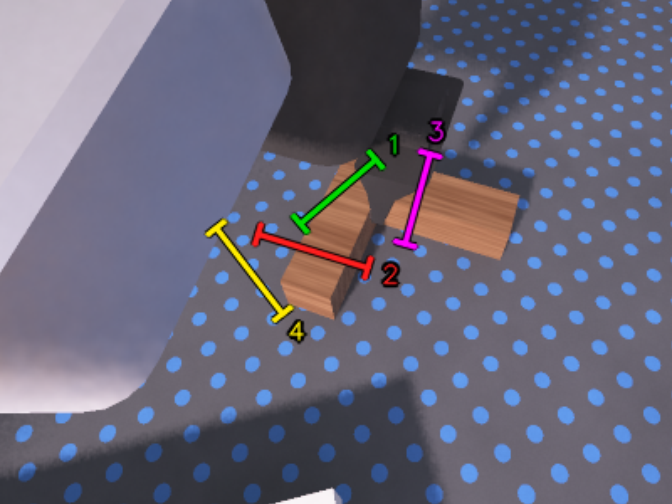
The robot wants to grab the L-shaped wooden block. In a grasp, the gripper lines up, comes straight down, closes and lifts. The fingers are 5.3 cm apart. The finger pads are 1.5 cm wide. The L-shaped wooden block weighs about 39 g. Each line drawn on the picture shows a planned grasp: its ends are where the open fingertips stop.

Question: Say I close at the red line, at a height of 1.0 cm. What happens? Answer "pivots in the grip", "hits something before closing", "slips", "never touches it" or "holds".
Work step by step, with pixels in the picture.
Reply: Open fingertips: (258, 234) and (367, 267)
Way in: clear.
The fingers overlap it by 1.2 cm from their tips.
Width at the pads: 2.3 cm
Once gripped, the pads press on it head-on.
Weight: about 39 g
Center of mass: (388, 220), 3.1 cm horizontally from the middle of where it's gripped
The pads can hold that.
Answer: holds
